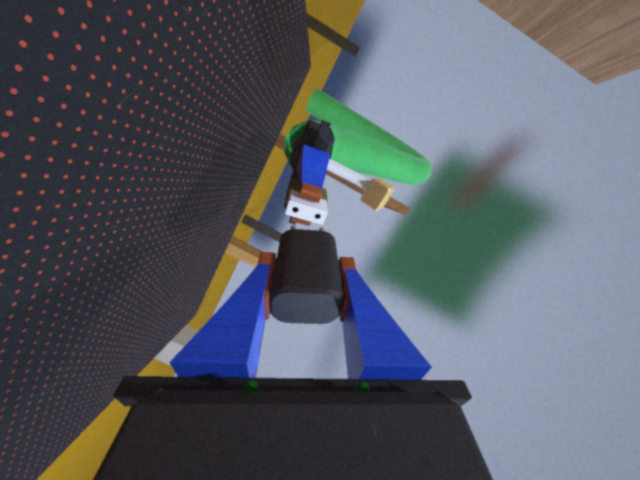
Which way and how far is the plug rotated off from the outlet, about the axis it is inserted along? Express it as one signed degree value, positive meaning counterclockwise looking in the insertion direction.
+14°

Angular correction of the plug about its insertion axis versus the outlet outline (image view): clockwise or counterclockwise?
clockwise

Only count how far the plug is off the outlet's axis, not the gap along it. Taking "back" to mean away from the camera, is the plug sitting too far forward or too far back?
too far forward

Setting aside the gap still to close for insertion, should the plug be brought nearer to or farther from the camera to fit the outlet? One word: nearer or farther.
farther
